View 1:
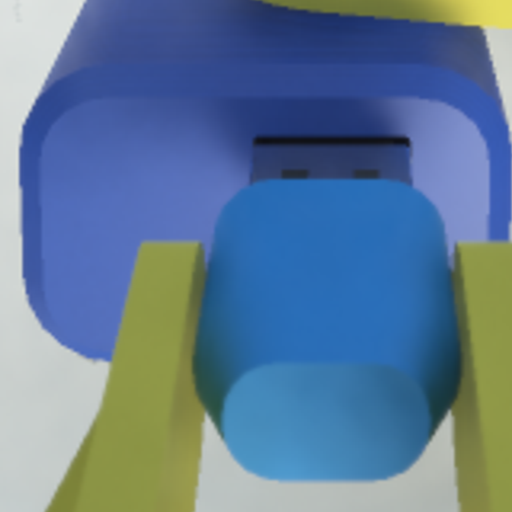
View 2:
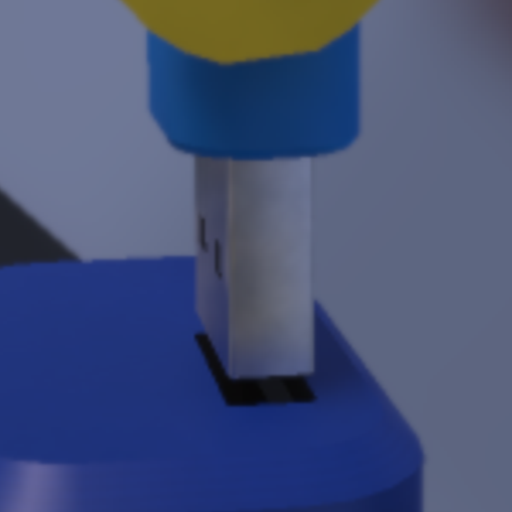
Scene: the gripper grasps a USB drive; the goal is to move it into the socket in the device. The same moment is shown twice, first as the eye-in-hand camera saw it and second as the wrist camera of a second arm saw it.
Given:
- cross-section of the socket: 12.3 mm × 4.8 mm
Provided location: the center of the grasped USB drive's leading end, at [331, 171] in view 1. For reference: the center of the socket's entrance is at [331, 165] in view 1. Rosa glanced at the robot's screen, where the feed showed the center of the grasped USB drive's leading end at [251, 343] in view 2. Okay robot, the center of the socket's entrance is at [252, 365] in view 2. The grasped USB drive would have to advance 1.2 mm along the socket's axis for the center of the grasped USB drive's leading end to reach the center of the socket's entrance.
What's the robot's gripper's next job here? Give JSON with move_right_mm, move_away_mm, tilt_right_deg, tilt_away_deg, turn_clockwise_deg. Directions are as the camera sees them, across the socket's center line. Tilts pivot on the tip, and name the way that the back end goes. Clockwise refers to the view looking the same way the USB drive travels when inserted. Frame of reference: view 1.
{"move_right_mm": 0.0, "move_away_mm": 0.0, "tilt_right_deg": 0, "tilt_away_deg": 0, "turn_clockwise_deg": 0}
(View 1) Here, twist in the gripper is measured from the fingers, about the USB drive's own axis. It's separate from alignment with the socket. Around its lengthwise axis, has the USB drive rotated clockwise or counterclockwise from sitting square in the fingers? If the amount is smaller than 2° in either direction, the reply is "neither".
neither
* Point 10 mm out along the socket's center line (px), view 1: [330, 222]
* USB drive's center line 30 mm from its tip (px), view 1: [327, 384]
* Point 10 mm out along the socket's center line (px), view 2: [250, 187]
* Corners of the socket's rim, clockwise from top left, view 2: [192, 333], [273, 328], [318, 401], [227, 407]
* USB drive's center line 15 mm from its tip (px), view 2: [249, 74]
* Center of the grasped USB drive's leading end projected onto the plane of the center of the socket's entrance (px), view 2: [252, 365]
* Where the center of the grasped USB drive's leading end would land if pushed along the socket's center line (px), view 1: [331, 165]
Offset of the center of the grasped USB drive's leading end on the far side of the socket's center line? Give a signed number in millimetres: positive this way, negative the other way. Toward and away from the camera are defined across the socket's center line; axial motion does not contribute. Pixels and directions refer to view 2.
0.0
